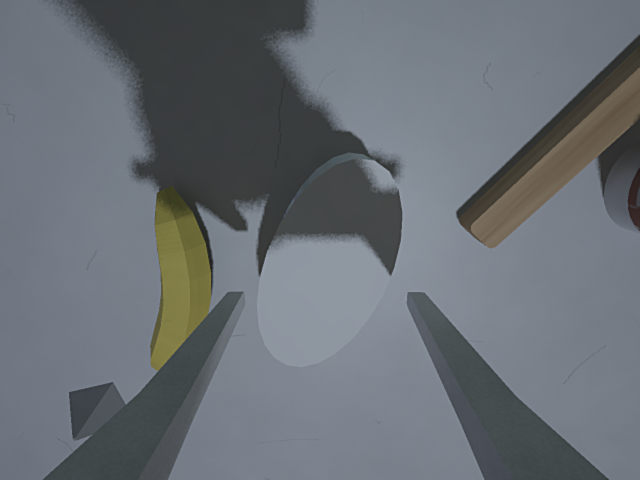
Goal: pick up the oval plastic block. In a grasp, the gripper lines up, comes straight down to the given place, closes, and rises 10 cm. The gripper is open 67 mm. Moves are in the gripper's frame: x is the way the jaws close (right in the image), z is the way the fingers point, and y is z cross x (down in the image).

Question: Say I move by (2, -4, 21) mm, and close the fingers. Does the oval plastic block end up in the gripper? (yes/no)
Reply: yes
